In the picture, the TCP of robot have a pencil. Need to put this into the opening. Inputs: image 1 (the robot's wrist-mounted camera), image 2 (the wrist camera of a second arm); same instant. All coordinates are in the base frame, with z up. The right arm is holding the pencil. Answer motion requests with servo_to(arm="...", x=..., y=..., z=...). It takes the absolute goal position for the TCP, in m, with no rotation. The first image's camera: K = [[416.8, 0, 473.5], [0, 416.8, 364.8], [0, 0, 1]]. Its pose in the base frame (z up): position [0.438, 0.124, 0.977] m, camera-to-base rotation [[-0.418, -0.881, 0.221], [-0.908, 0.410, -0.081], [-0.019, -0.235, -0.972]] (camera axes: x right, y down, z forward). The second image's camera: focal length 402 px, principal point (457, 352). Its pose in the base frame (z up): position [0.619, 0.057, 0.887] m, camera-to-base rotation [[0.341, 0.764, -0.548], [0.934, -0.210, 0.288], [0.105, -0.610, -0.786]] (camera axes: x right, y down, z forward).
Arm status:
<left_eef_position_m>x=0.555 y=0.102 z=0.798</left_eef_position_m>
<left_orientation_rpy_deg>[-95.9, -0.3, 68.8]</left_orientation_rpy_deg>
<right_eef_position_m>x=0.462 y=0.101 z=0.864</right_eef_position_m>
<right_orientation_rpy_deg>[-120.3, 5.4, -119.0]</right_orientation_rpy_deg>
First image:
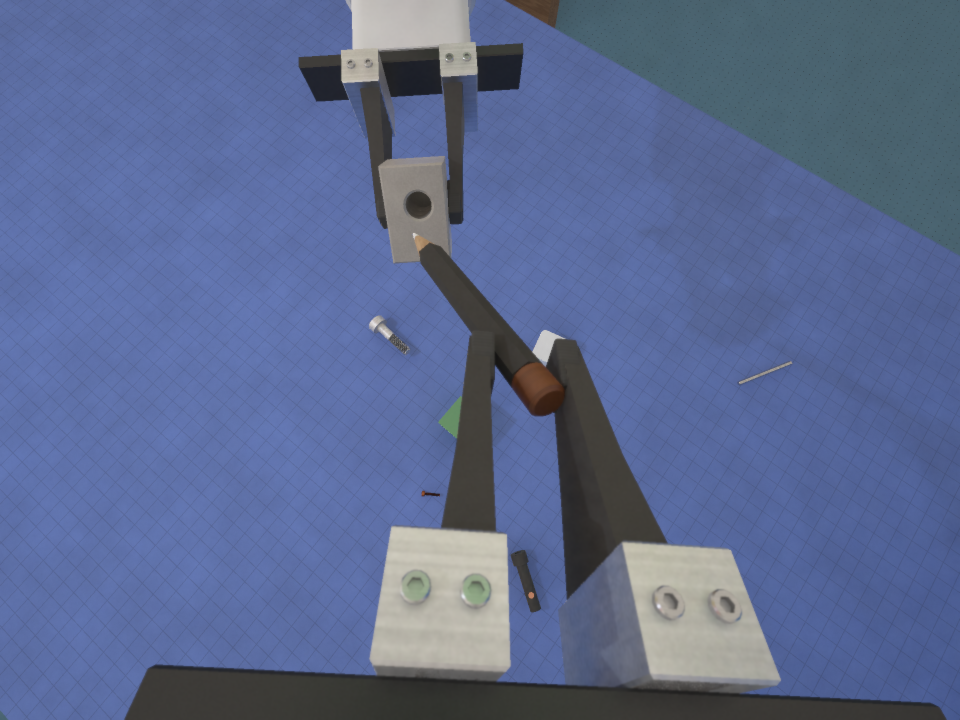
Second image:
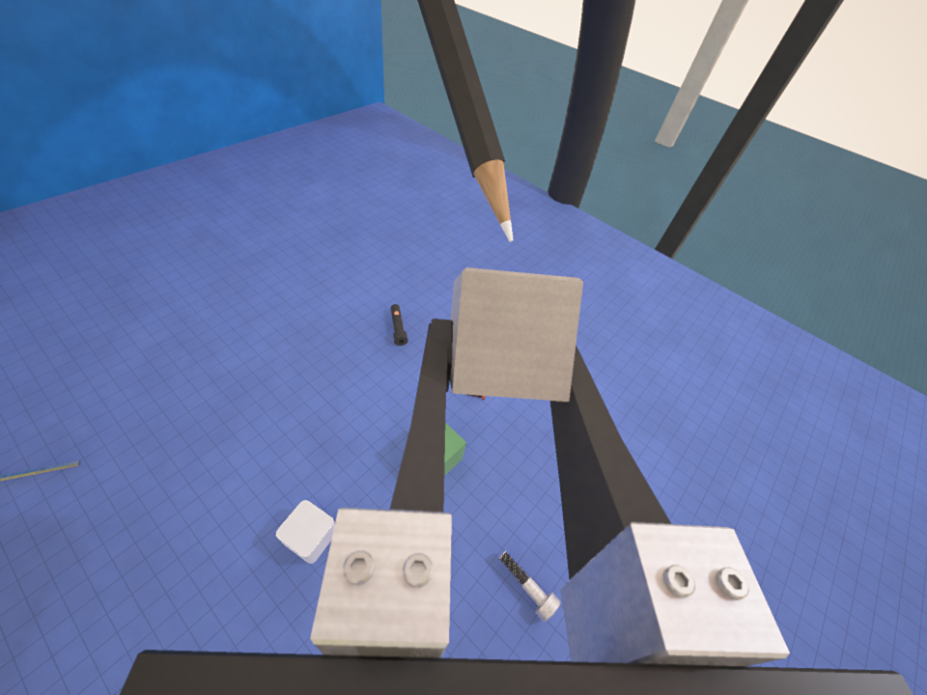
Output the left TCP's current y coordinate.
0.102 m
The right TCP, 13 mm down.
servo_to(arm="right", x=0.462, y=0.101, z=0.851)
